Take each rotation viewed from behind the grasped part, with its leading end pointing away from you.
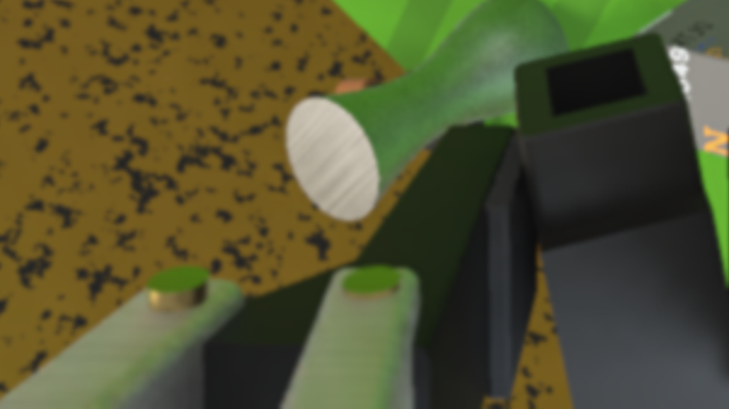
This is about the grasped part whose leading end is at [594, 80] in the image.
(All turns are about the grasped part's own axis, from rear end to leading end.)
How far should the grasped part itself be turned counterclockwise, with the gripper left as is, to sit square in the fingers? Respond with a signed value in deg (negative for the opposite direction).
9.4
